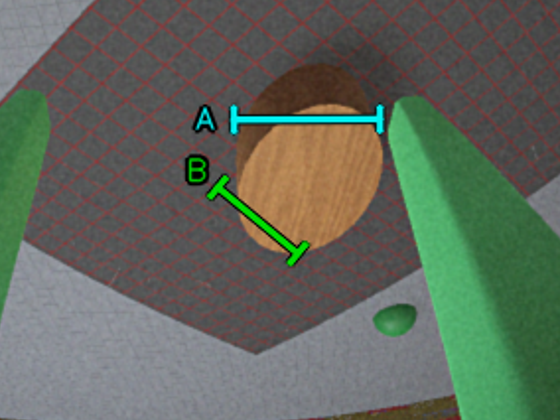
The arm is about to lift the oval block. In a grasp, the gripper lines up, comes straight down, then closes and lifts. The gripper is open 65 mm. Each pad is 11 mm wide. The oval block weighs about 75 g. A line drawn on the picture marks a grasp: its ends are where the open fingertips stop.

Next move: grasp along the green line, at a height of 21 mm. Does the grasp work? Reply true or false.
false
